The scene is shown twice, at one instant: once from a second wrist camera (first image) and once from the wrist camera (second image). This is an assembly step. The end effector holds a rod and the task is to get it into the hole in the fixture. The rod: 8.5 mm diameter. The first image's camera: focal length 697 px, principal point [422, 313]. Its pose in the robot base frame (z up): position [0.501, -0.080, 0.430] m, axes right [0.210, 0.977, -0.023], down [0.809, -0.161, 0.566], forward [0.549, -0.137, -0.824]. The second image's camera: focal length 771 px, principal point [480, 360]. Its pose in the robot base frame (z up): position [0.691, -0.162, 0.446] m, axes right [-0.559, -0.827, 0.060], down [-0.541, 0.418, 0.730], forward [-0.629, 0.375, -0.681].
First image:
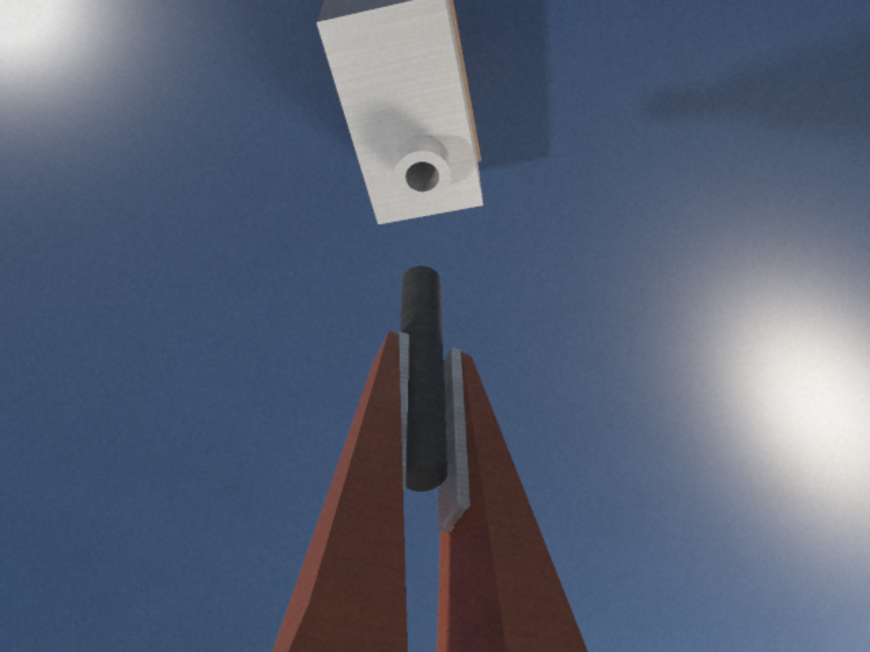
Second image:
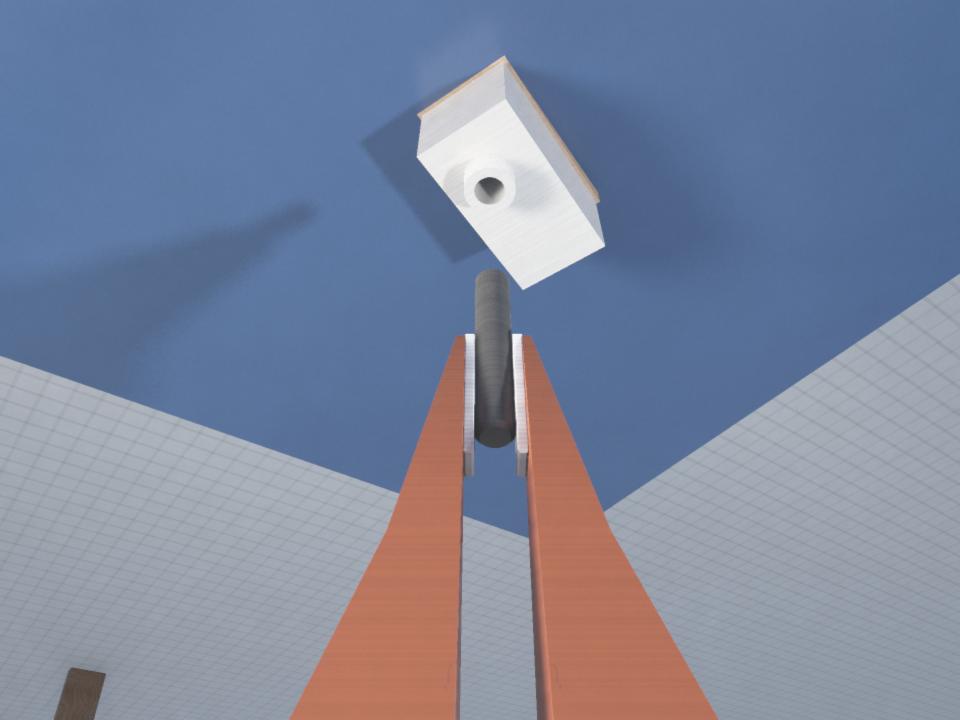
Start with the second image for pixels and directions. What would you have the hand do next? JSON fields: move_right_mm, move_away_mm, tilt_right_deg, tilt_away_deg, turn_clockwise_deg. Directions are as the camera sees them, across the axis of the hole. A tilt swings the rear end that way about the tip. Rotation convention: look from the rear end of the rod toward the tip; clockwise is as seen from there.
{"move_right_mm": -0.2, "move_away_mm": 0.1, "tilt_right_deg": 0, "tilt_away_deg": 0, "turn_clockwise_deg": 0}
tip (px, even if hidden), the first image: [421, 278]
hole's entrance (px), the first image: [422, 177]
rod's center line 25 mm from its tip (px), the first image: [421, 357]
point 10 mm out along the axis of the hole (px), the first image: [422, 196]
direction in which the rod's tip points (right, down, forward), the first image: [0.00, -0.65, 0.76]
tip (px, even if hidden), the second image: [492, 280]
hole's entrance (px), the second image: [489, 191]
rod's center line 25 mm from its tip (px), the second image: [493, 345]
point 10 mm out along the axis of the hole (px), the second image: [489, 208]
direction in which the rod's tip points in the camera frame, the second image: [0.00, -0.67, 0.74]
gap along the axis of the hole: 44.5 mm
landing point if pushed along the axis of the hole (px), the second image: [490, 190]
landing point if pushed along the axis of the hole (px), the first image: [421, 176]
